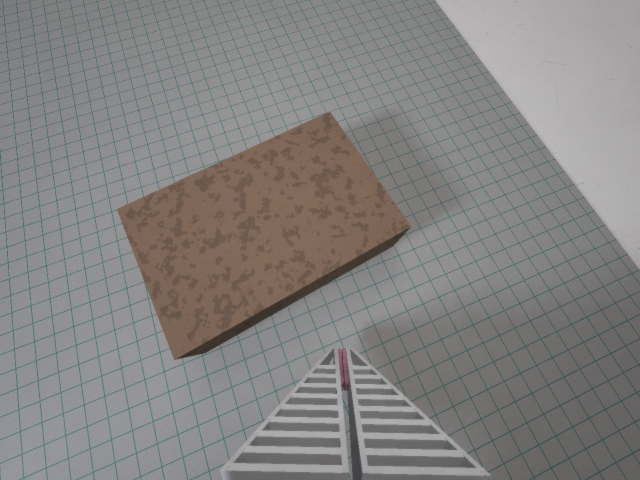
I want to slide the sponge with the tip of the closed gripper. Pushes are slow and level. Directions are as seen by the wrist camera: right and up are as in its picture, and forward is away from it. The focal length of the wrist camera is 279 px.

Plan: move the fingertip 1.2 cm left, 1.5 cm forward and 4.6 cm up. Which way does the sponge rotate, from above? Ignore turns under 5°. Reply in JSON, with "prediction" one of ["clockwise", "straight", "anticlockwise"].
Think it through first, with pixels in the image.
The push goes from (341, 352) to (312, 239).
In the image, it goes mostly up.
The center of mass is at (269, 229).
The push's line passes right of the center of mass.
Pushing up, right of the center of mass, turns it counterclockwise.
Answer: {"prediction": "anticlockwise"}
